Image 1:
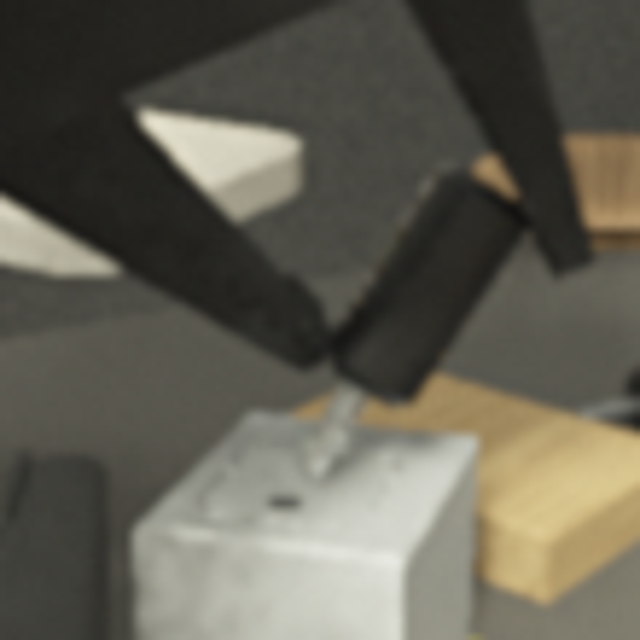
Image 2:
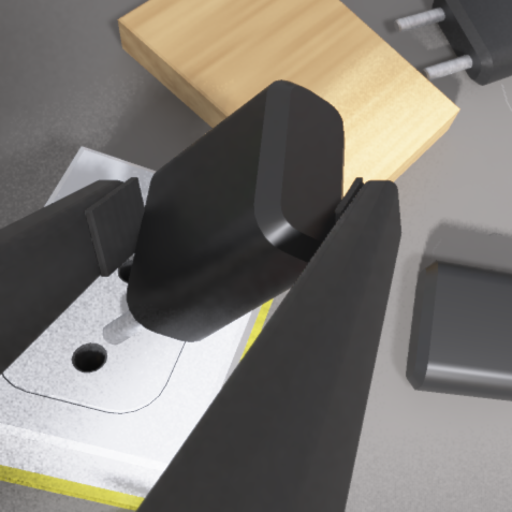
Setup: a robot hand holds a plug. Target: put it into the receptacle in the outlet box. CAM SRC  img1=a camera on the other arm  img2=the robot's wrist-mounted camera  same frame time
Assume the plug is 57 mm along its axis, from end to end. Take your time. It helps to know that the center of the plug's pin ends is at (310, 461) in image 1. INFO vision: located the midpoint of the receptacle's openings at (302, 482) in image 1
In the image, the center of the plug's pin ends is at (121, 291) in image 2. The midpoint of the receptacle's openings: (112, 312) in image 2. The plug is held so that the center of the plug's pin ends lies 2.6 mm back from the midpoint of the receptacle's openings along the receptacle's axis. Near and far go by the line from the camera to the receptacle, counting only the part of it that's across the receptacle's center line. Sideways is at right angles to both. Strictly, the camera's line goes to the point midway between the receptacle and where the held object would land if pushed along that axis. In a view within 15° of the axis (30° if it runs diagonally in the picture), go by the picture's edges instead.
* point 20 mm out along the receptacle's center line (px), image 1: (303, 372)
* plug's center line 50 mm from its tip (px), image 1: (468, 215)
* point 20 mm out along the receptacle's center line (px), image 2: (106, 275)
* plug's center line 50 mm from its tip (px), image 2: (289, 178)
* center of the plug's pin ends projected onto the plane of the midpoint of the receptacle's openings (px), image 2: (122, 296)
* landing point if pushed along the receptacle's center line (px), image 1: (310, 475)

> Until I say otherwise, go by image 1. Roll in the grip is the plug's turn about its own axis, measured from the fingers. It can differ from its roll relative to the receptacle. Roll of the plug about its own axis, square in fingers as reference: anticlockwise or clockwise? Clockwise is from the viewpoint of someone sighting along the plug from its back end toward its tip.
anticlockwise

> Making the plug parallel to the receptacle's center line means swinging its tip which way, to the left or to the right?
right

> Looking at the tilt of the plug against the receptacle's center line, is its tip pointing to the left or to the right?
left

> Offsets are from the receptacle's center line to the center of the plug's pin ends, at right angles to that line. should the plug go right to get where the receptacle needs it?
no

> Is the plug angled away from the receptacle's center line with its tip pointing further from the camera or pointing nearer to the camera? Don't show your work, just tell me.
nearer

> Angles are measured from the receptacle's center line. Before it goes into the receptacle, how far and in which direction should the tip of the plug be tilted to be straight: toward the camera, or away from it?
8° away from the camera

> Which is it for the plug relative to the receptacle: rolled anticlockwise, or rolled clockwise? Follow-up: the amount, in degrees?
anticlockwise, 11 degrees

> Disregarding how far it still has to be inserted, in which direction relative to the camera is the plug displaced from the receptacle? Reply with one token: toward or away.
away
